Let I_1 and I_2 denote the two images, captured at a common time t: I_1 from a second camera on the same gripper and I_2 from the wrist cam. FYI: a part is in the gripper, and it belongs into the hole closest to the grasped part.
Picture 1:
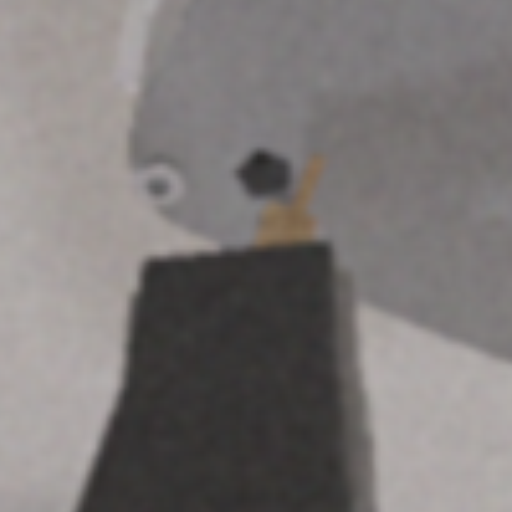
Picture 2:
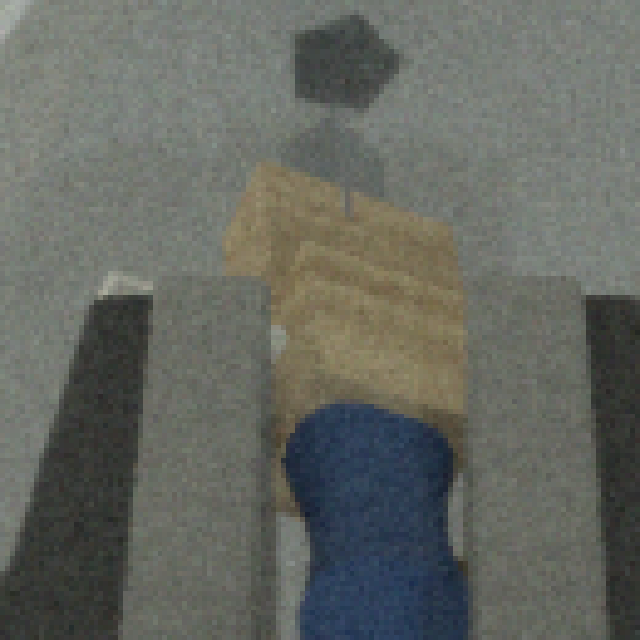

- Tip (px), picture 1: (285, 211)
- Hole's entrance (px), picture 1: (264, 176)
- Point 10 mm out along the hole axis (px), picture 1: (260, 230)
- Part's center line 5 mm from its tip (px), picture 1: (279, 237)
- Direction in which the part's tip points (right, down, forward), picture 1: [0.12, -0.58, 0.81]
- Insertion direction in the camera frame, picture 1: [0.03, -0.62, 0.78]
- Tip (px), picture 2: (327, 160)
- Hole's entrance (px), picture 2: (343, 67)
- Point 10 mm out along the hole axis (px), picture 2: (345, 170)
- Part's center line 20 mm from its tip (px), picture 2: (354, 363)
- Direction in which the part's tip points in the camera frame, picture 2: [-0.09, -0.55, 0.83]
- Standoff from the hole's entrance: 5.7 mm
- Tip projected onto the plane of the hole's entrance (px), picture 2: (326, 102)
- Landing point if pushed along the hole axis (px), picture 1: (286, 181)

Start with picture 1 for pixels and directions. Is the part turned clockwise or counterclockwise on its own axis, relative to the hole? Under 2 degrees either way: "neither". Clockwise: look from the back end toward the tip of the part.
Counterclockwise

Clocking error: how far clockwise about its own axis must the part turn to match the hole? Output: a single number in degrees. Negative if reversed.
8

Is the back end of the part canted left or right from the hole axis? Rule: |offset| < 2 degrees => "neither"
Left

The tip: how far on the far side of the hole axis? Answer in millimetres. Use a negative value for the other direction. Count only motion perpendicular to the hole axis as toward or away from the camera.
0.6

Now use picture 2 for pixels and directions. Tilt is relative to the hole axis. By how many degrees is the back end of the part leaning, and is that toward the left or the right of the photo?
4°, toward the right.

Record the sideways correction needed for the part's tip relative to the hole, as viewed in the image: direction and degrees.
Right, 4°
